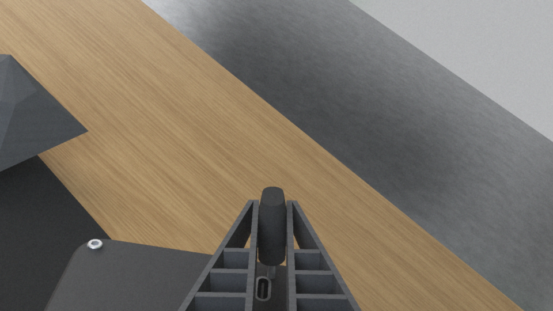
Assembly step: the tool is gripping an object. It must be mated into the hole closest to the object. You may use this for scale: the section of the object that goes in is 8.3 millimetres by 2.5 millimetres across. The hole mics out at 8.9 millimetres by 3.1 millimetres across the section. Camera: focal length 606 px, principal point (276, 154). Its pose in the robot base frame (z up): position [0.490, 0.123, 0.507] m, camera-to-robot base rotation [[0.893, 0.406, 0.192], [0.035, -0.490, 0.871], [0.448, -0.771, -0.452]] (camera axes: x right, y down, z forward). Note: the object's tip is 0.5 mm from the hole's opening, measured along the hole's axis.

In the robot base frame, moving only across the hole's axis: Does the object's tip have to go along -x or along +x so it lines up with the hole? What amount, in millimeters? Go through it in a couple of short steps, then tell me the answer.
Move right ≈ -1.5 mm, along [0.95, -0.09, 0.30]
Move to the far side ≈ -7.9 mm, along [0.08, 1.00, 0.03]
x: -1.5 × 0.95 + -7.9 × 0.08 = -2.1 mm
Final answer: 2.1 mm -x

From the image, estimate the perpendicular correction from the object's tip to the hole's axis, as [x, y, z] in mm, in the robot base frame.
[-2.1, -7.8, -0.6]

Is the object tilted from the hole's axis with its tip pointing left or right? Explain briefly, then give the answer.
Tip at (271, 271)
20 mm back along its center line: (272, 215)
If it were straight, that would be at (282, 218)
The difference has a component of 10.2 px left
At about 3.43 px/mm, that's 10.2 / 3.43 = 3.0 mm
Its tail end leans asin(3.0 / 20) = 9° that way, so its tip points right
Final answer: right

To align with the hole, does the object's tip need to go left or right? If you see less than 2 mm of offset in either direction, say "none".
none

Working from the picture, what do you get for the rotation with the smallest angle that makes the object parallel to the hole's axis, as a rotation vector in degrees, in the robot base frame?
[3, 8, 1]

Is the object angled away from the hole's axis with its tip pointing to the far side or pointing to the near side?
near side

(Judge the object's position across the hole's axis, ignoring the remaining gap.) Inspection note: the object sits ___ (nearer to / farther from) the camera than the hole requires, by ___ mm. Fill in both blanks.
Farther from, 7.9 mm

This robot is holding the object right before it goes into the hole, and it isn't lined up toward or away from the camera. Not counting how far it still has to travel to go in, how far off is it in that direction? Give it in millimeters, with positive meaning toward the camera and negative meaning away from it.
-7.9 mm

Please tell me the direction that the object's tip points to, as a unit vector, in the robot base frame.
[0.43, -0.05, -0.90]

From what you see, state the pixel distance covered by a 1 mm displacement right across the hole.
3.4

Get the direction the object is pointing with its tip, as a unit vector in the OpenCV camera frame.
[-0.02, 0.90, 0.44]

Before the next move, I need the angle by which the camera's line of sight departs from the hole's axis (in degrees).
48

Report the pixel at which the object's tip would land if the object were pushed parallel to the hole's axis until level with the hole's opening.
(271, 272)
